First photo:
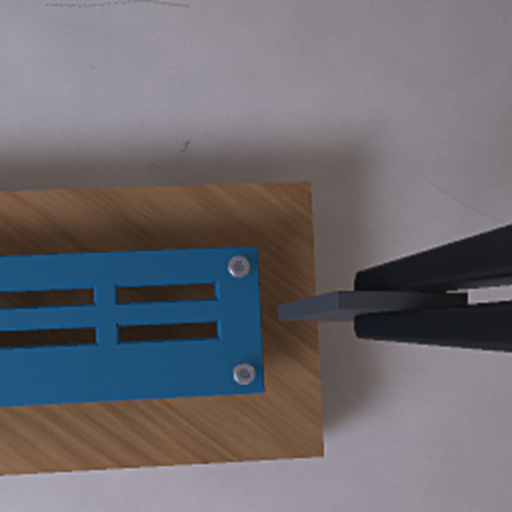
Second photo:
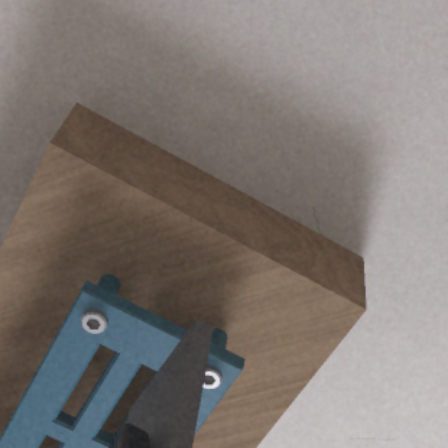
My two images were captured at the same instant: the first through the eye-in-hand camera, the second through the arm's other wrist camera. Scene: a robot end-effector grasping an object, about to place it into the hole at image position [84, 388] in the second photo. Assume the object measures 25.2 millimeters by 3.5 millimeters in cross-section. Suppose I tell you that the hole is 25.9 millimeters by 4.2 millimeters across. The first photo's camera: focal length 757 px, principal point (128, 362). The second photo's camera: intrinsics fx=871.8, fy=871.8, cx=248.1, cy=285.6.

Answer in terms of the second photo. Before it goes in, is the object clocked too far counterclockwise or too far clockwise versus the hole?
clockwise

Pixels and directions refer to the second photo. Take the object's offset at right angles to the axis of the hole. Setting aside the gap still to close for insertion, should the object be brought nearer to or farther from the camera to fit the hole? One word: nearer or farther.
farther

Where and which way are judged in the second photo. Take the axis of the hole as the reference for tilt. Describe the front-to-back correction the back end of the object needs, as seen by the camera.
Leaning away from the camera

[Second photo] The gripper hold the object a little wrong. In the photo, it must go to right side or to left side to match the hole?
Left side

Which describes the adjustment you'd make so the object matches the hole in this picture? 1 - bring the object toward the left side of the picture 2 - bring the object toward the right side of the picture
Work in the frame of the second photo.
1

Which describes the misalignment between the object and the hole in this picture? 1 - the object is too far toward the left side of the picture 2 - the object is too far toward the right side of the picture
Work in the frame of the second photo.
2
